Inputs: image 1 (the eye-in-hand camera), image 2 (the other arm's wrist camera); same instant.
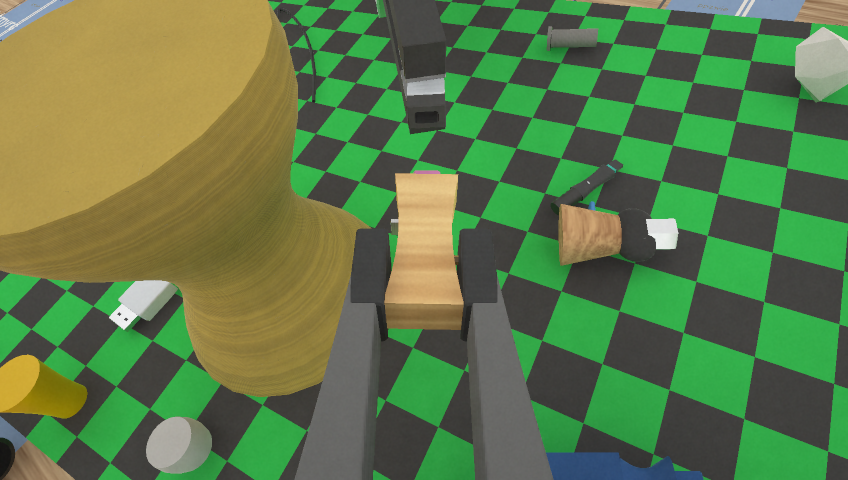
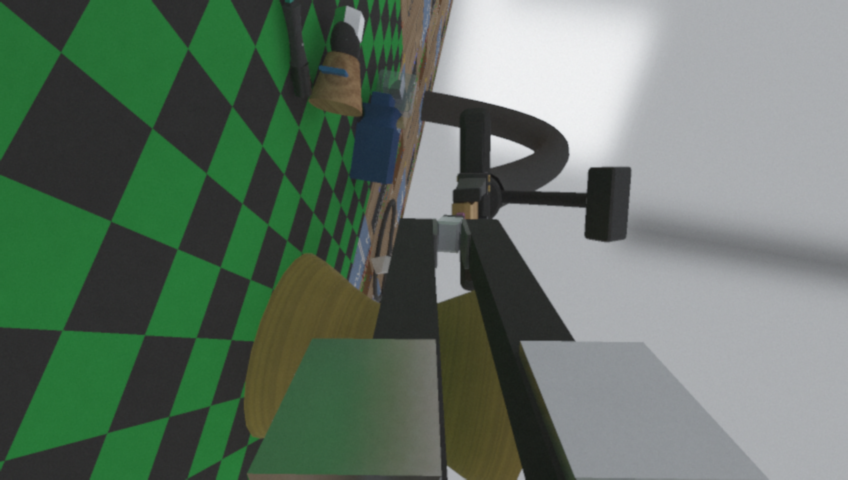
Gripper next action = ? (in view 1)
Swing the grasped piece's rear end 2° to the far side, pivoting on its leading end. Twist it 4° counterclockwise, as seen from its rear end. Then push it straight in.
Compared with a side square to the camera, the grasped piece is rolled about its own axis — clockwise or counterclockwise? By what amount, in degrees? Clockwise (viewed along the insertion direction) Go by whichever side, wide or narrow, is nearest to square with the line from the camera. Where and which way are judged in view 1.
counterclockwise, 1°
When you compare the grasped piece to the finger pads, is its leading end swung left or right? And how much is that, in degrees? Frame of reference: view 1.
right, 1°
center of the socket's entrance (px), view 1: (426, 117)
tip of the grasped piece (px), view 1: (426, 175)
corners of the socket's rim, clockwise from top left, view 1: (414, 112), (438, 110), (439, 122), (415, 123)
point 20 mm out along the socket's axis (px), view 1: (426, 154)
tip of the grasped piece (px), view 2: (459, 220)
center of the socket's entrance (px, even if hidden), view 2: (453, 228)
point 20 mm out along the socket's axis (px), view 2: (457, 223)
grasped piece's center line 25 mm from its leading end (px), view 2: (464, 216)
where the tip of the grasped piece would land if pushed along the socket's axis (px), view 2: (453, 228)
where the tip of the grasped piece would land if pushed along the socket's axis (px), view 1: (426, 117)
